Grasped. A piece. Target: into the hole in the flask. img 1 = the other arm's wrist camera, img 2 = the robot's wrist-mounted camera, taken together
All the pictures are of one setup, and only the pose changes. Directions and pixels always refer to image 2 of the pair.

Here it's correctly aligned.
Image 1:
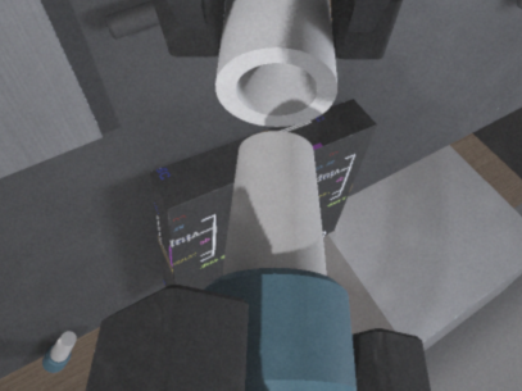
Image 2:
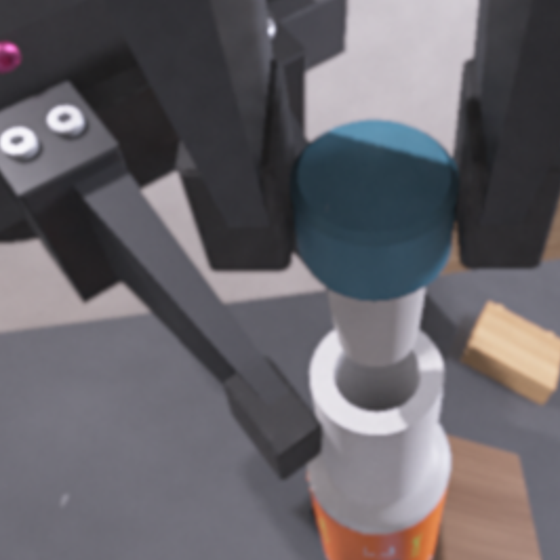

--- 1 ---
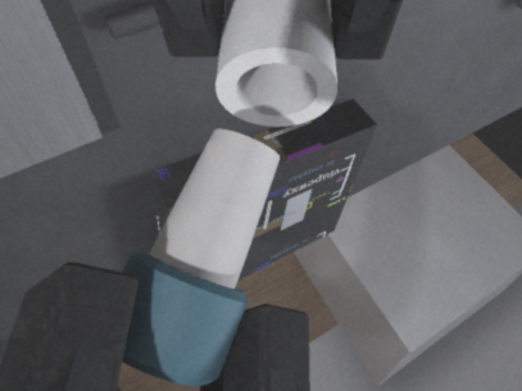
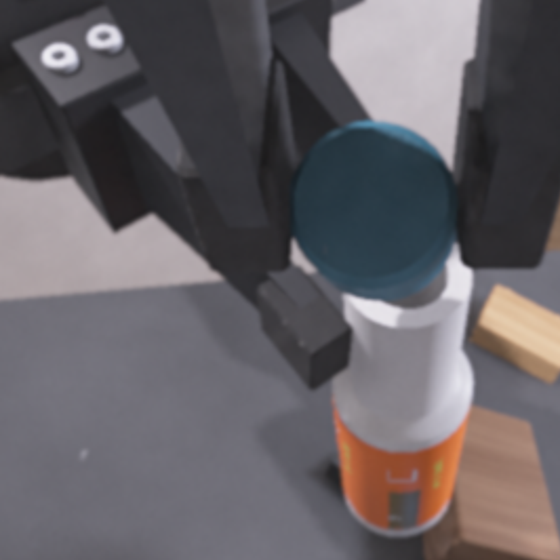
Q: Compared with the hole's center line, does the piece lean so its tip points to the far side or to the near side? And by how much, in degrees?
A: 27 deg to the far side
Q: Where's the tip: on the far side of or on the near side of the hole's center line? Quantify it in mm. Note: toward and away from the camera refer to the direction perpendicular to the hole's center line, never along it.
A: 4.6 mm to the near side
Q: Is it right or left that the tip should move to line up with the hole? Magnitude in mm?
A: 2.0 mm right
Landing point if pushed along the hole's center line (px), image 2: (393, 297)

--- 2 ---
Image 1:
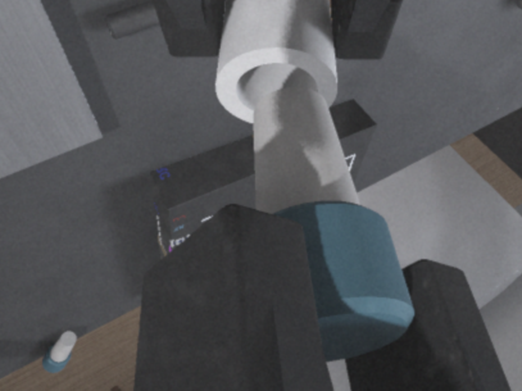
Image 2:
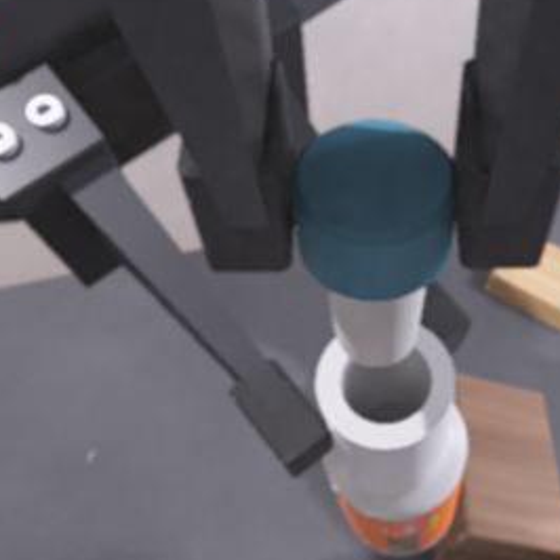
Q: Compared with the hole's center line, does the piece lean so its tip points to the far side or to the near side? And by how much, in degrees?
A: 8 deg to the near side
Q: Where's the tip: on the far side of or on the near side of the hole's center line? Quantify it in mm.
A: 4.5 mm to the far side
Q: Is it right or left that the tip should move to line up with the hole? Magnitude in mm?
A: 0.4 mm right
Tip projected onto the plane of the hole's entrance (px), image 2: (379, 352)

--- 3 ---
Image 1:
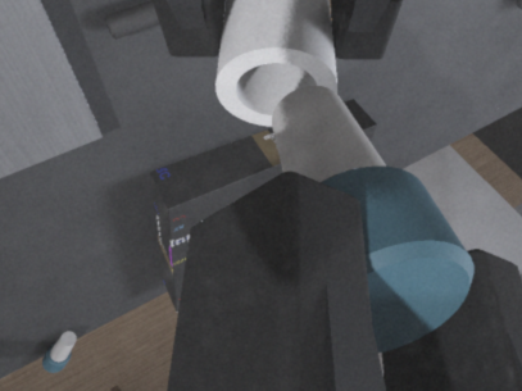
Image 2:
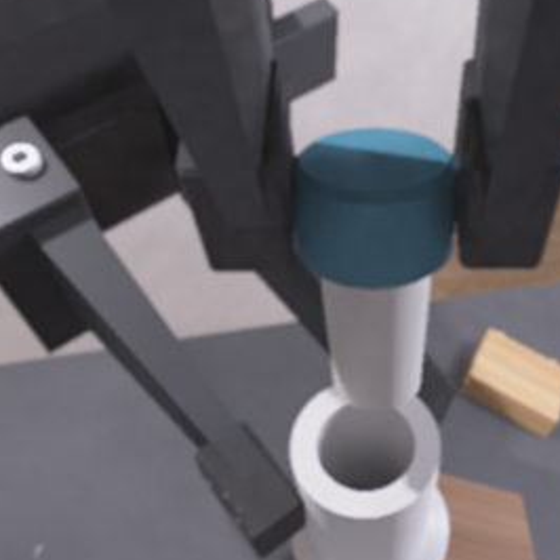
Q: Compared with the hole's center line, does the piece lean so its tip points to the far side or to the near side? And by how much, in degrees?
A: 20 deg to the near side
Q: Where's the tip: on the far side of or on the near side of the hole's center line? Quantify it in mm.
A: 5.4 mm to the far side
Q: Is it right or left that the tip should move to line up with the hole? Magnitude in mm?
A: 1.7 mm left
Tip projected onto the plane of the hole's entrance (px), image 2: (377, 407)
